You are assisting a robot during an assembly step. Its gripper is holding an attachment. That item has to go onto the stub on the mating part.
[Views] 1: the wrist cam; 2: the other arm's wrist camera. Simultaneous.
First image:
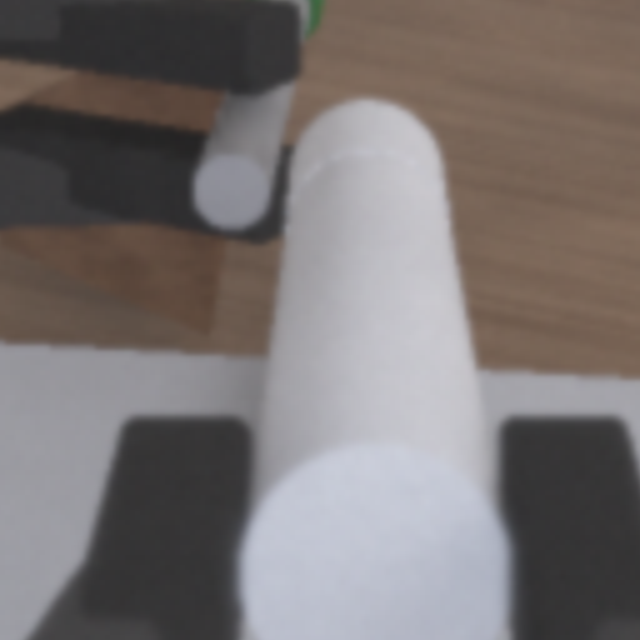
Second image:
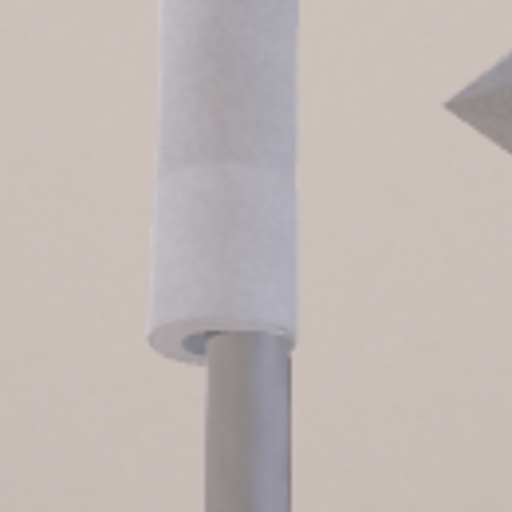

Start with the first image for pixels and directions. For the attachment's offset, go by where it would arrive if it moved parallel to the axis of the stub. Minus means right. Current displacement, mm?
-11 mm
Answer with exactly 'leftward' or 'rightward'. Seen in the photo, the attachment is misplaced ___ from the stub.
rightward
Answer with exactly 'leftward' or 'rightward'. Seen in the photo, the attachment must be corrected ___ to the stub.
leftward
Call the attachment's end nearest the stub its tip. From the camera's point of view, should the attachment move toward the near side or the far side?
Toward the far side.
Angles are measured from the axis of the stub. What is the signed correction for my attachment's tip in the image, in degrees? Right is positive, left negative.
2°
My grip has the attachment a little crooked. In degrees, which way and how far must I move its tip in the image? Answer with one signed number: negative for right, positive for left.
-2°
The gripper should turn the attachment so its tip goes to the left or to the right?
So the tip goes to the right.
